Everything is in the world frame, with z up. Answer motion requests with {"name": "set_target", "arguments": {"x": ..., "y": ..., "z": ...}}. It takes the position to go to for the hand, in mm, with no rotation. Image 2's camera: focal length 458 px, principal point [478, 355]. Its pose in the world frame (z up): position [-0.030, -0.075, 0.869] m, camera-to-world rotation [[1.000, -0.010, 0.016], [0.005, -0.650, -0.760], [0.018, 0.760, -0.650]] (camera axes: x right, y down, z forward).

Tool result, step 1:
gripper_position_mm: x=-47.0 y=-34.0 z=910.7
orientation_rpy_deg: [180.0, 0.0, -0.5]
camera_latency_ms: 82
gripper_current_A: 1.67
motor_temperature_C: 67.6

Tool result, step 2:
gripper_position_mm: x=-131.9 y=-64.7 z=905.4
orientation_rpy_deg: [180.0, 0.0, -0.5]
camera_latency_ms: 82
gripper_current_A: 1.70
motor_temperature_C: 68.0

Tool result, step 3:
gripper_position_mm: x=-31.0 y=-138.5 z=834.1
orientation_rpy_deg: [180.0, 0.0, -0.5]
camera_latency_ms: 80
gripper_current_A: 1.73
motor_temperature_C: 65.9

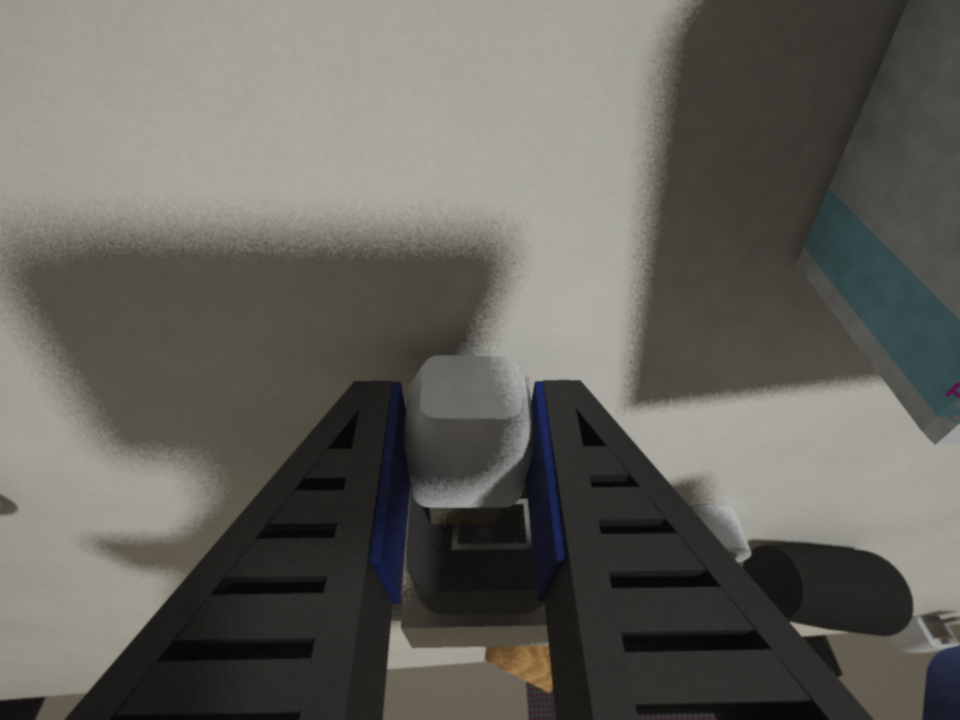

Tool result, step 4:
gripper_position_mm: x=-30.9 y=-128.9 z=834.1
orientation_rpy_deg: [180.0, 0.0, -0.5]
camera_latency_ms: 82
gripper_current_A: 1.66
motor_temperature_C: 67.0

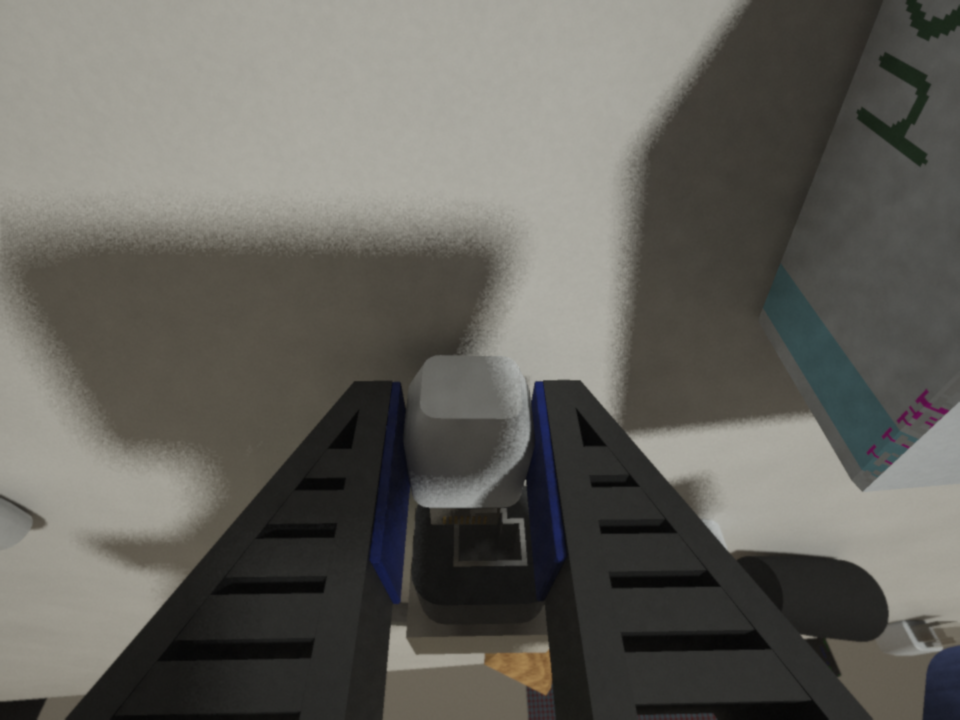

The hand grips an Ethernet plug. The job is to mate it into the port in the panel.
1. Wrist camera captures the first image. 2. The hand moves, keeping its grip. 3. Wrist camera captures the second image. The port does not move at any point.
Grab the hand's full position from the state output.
x=-30.9 y=-128.9 z=834.1
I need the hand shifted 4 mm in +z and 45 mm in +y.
{"name": "set_target", "arguments": {"x": -30.9, "y": -83.9, "z": 838.1}}
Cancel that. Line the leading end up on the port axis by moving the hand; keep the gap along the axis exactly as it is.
{"name": "set_target", "arguments": {"x": -26.1, "y": -128.9, "z": 836.7}}
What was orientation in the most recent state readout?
[180.0, 0.0, -0.5]
